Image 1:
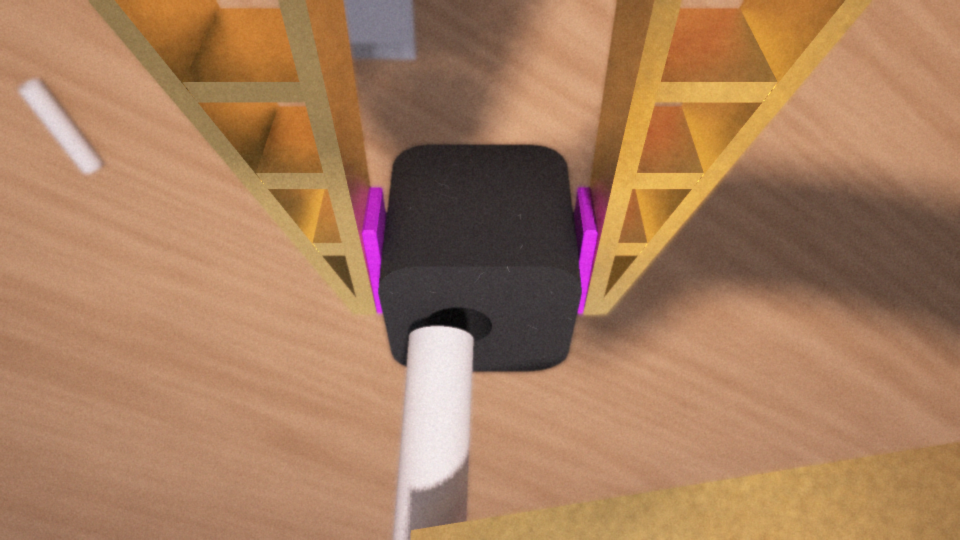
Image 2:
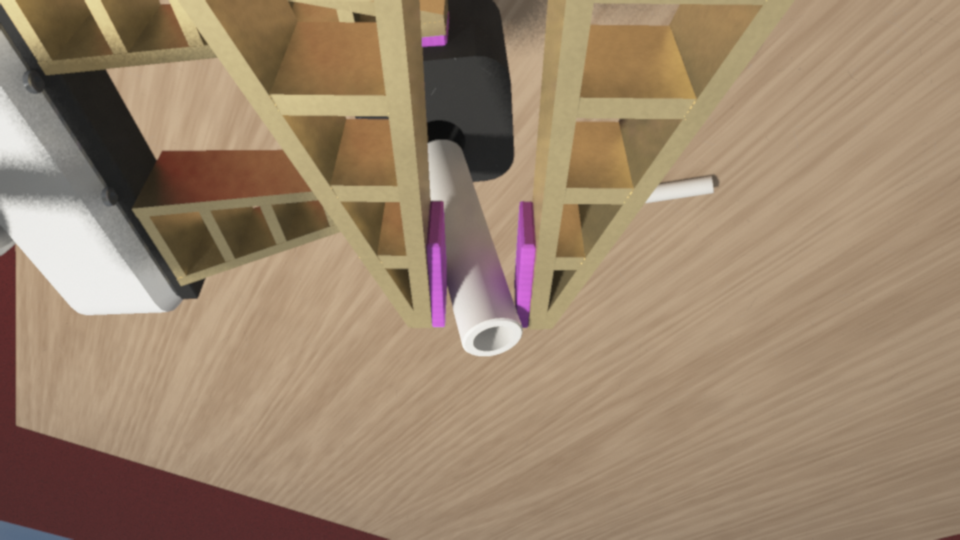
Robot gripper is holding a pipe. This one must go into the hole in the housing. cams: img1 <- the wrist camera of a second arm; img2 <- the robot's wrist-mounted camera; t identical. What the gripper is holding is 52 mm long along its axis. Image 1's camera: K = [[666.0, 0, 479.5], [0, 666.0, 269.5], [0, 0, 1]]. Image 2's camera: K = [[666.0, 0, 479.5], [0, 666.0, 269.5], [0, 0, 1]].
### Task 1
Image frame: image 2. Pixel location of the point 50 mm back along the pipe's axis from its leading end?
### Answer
(490, 329)
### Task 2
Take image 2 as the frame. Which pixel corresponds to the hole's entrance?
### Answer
(439, 141)
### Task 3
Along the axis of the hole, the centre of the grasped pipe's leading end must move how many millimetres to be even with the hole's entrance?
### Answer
2.8 mm
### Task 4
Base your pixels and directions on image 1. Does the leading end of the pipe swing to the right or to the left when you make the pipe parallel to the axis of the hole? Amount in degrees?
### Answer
left, 1°
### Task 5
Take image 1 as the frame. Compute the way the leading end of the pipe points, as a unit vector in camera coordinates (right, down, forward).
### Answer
[0.03, -0.89, 0.45]
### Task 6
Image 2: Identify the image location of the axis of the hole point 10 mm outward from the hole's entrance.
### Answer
(439, 169)
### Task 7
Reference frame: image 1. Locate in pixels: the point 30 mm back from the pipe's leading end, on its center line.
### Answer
(430, 516)
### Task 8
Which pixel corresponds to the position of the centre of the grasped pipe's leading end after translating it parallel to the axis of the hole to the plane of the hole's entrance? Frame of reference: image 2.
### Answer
(439, 152)
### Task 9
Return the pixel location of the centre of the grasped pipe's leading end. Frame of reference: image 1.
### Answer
(441, 338)
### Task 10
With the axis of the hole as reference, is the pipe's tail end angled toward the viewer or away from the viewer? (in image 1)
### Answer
away
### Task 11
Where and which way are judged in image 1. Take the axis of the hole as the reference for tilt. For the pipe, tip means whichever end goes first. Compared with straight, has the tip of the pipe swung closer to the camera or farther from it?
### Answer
closer
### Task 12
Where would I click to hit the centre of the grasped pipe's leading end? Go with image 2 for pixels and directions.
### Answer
(439, 159)
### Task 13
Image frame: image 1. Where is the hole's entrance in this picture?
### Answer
(458, 326)
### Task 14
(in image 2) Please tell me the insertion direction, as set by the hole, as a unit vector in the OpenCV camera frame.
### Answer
[-0.05, -0.75, 0.66]
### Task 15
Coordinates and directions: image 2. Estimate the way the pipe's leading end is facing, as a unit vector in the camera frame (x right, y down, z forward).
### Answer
[-0.23, -0.74, 0.64]
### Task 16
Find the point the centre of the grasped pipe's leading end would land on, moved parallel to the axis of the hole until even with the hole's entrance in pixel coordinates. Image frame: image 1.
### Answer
(441, 325)
